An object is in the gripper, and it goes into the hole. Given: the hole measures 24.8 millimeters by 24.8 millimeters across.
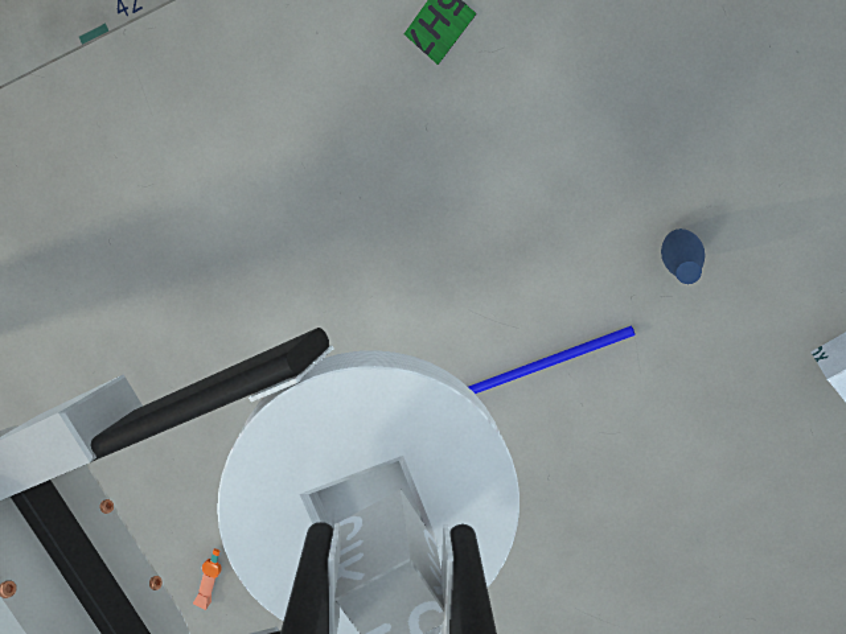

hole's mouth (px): [371, 521]
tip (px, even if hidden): [386, 532]
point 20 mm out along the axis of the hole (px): [370, 564]
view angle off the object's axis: 34 degrees
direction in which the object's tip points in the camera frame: [-0.10, -0.28, 0.95]
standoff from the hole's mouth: 5.0 mm
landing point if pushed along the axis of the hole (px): [386, 522]
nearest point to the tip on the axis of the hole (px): [371, 531]

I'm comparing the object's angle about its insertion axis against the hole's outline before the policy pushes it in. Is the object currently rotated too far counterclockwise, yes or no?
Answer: Yes.

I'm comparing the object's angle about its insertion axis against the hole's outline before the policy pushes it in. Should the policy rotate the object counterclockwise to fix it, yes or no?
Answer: No.

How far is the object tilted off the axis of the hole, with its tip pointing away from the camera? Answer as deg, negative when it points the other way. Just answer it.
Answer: -5

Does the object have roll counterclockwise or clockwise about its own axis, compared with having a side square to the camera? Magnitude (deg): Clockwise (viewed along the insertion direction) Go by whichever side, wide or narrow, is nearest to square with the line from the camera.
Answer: 25 degrees counterclockwise

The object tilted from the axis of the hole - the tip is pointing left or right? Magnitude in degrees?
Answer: 2 degrees left

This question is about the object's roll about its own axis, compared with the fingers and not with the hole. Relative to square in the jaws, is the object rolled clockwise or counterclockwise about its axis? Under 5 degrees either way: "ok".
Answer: counterclockwise
